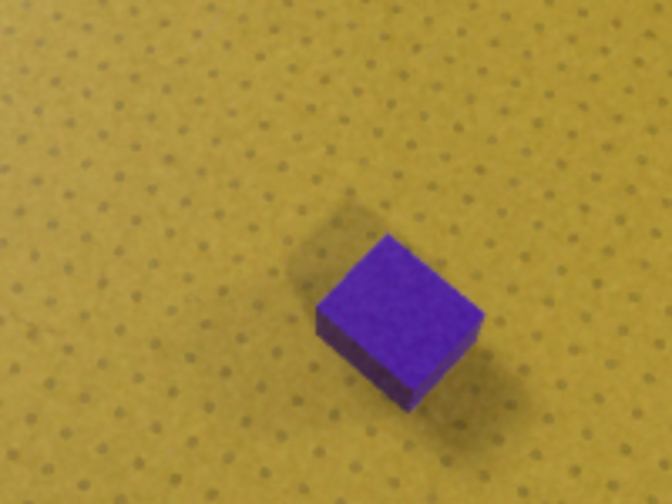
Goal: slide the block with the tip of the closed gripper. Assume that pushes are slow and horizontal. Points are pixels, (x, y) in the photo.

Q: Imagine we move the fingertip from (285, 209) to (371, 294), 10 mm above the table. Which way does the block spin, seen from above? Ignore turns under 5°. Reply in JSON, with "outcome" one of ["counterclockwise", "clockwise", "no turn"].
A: {"outcome": "no turn"}
